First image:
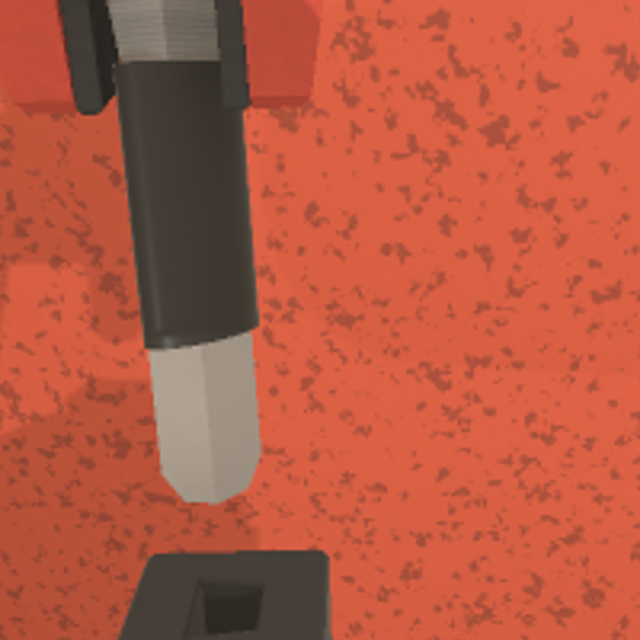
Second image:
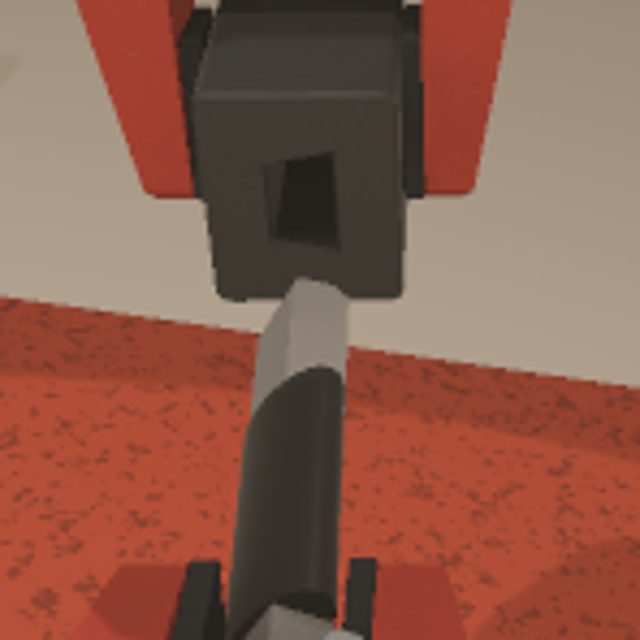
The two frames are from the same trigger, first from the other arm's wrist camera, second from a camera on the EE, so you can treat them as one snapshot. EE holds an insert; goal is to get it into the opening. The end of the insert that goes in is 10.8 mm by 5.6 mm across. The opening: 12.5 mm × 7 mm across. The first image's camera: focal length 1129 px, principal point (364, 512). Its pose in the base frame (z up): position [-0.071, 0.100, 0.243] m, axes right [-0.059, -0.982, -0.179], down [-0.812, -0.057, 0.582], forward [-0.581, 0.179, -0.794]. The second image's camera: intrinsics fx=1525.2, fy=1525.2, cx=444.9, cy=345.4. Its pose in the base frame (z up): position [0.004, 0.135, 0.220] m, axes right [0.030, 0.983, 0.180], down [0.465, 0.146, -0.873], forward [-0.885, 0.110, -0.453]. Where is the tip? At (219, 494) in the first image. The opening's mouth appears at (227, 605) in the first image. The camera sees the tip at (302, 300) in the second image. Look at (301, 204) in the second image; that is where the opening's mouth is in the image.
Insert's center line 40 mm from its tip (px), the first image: (181, 90)
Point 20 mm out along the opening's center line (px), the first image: (212, 427)
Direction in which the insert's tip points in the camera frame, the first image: [0.05, 0.94, 0.33]
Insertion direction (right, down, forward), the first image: [0.02, 0.91, 0.41]
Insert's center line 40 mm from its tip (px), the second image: (278, 620)
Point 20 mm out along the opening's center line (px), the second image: (285, 319)
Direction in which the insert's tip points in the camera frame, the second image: [-0.02, -0.70, 0.72]
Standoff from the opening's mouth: 10.8 mm
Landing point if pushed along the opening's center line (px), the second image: (310, 240)
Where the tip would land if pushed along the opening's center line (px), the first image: (226, 584)
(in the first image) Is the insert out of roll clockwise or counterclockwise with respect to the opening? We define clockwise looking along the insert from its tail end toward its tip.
Clockwise
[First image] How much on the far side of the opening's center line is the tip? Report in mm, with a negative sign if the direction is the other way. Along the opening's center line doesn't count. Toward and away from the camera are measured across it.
+4.8
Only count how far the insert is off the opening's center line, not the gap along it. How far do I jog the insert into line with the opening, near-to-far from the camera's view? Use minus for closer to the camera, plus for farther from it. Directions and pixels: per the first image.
-4.8 mm
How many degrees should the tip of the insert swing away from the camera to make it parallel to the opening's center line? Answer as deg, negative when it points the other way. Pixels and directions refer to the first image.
+5
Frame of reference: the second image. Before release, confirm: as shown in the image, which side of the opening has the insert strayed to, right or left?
Right
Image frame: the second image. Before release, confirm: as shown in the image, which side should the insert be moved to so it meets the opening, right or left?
Left
